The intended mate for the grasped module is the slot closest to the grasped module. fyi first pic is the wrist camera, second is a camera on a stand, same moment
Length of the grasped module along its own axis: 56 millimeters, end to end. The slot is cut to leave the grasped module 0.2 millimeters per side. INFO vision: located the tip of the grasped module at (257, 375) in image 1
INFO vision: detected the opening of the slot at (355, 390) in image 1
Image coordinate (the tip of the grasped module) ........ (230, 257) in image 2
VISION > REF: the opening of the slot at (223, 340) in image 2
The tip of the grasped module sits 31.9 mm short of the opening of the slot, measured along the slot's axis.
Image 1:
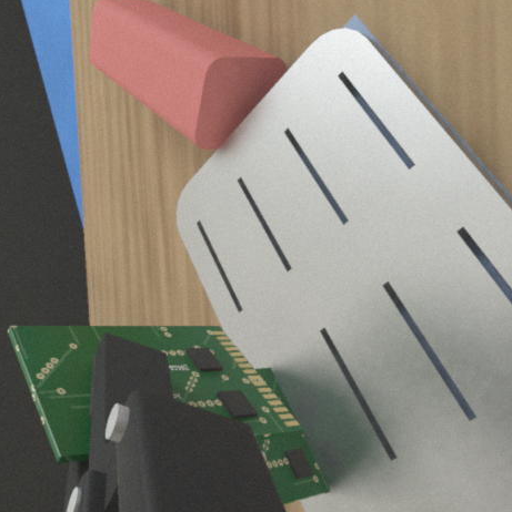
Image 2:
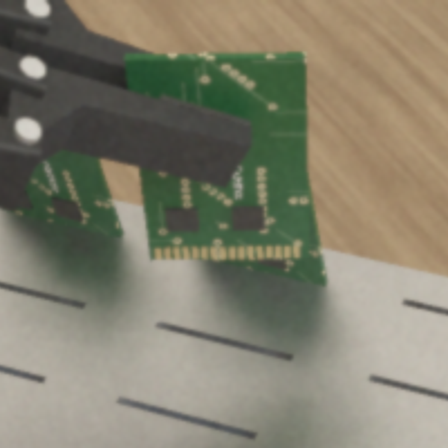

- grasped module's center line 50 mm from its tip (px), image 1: (59, 385)
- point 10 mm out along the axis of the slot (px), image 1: (332, 393)
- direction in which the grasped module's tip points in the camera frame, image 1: [0.87, 0.10, 0.48]
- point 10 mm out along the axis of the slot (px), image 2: (216, 315)
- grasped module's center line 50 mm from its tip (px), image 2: (217, 79)
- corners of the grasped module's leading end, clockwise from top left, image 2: (150, 255), (309, 253), (309, 258), (150, 261)
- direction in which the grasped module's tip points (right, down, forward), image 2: [0.00, 0.55, 0.83]
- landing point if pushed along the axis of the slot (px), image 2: (251, 343)
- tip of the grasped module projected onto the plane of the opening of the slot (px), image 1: (339, 367)
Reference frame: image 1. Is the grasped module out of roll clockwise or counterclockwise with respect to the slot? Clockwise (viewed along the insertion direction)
counterclockwise
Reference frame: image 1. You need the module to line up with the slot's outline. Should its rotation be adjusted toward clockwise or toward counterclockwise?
It should be adjusted toward clockwise.
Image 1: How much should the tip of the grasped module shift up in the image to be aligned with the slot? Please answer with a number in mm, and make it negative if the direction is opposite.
-6
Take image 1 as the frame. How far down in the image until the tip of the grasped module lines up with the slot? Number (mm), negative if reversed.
6
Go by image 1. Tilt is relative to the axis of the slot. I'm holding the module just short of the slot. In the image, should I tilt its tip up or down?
Up
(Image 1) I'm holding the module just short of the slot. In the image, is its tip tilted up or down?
Down
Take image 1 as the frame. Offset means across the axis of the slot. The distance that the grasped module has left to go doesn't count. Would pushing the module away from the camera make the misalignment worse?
Yes
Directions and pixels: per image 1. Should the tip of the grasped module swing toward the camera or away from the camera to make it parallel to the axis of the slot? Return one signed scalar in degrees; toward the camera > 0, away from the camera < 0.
-7
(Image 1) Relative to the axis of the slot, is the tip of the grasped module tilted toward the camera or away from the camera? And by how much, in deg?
toward, 7°
